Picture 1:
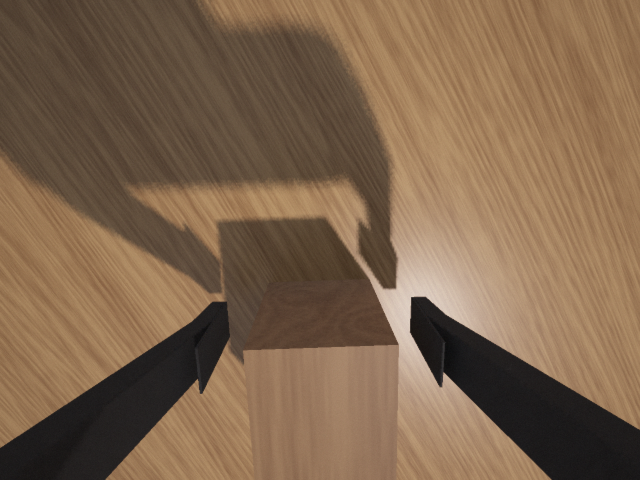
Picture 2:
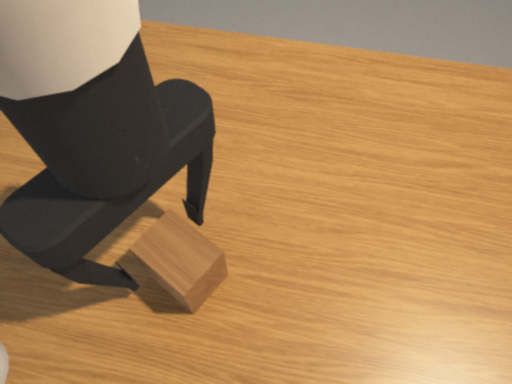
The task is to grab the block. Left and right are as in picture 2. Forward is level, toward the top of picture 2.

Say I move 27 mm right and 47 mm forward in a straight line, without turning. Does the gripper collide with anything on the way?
Yes.
